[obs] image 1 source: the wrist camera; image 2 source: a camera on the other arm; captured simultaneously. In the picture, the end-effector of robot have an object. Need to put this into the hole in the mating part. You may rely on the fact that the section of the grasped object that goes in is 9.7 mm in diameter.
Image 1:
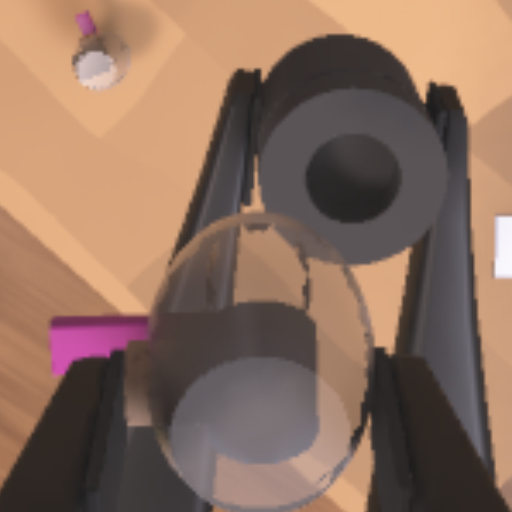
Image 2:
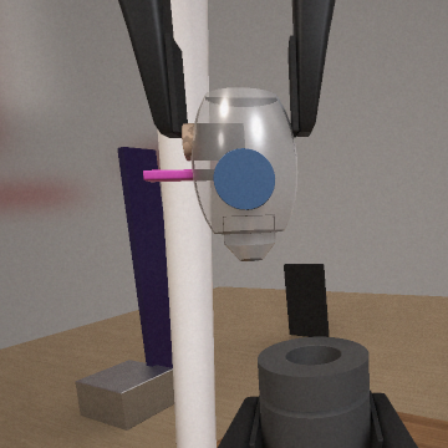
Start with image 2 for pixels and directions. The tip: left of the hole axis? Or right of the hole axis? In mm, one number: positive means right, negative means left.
-11.2
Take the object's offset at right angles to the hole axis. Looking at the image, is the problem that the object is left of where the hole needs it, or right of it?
It's left of it.
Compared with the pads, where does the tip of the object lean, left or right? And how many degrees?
0.1° right
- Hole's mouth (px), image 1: (353, 178)
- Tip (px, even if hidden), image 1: (258, 251)
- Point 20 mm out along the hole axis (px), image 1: (371, 259)
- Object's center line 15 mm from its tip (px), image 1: (259, 332)
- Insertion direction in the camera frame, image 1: [-0.02, -0.23, 0.97]
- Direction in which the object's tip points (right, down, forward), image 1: [-0.02, -0.22, 0.97]
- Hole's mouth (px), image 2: (313, 354)
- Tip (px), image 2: (251, 259)
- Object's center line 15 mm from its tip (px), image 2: (246, 180)
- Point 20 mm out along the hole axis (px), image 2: (309, 254)
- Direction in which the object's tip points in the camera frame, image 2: [0.03, 0.99, 0.13]
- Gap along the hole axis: 19.4 mm
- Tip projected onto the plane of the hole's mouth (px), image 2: (256, 357)
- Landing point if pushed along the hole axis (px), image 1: (256, 174)
